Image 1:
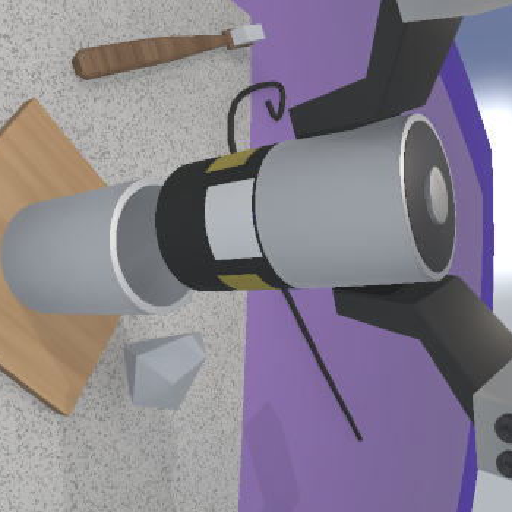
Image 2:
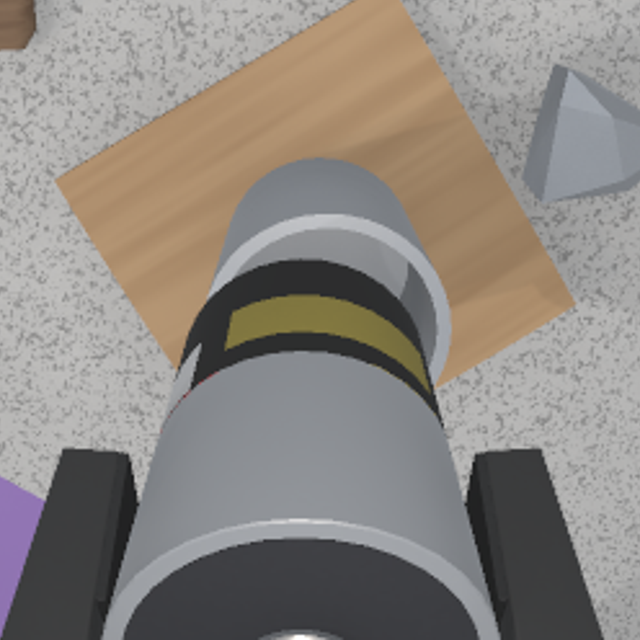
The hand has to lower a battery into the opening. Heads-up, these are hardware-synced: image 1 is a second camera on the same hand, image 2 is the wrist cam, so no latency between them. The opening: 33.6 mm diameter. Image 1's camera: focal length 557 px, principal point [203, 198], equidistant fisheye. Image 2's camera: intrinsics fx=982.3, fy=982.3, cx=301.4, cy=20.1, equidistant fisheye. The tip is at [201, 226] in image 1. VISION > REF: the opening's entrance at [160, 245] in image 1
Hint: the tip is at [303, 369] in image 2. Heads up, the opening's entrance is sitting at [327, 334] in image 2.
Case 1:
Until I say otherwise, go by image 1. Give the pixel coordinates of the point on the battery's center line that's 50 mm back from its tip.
[382, 202]
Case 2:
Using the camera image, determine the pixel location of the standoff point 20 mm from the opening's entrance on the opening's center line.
[219, 238]
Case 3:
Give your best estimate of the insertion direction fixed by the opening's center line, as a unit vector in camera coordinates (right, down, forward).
[-0.78, 0.14, 0.61]
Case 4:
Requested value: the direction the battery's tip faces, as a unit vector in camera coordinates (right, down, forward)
[-0.74, 0.13, 0.66]
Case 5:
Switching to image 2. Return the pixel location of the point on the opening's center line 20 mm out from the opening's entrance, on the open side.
[331, 383]
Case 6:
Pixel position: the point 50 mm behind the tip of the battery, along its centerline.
[301, 598]
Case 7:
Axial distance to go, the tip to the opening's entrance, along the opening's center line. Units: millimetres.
15.3 mm
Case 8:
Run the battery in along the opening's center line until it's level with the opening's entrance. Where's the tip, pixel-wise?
[303, 333]
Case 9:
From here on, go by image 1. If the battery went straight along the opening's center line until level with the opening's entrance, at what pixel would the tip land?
[157, 232]
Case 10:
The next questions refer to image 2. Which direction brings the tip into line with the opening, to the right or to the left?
right
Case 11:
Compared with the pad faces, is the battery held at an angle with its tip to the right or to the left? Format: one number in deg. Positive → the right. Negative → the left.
0
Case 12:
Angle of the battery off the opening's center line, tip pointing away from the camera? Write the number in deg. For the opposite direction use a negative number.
-4
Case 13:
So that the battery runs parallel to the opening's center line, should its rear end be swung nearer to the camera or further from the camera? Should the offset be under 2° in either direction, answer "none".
nearer
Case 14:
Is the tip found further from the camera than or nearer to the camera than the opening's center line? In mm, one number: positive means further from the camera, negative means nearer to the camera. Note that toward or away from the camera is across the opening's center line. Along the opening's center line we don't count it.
-0.4
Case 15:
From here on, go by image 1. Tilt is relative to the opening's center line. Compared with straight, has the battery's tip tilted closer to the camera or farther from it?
Farther from the camera.
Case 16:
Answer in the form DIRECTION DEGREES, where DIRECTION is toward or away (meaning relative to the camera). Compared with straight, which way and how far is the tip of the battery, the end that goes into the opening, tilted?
away 4
